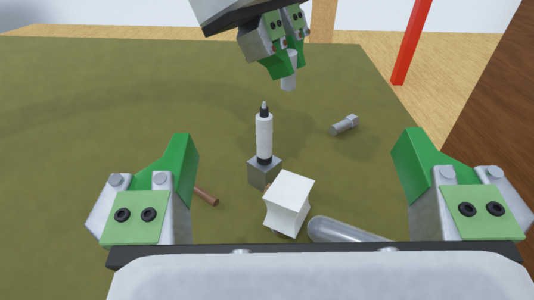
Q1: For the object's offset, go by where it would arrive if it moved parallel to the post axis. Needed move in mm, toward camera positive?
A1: 22 mm
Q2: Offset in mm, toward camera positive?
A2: -22 mm
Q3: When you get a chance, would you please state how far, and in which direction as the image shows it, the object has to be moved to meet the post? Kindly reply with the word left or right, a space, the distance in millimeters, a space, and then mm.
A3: left 19 mm
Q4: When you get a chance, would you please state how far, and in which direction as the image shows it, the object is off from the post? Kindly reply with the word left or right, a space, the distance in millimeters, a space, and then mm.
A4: right 19 mm
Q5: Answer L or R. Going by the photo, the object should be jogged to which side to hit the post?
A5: L
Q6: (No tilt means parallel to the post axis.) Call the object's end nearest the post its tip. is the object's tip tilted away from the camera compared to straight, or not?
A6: yes
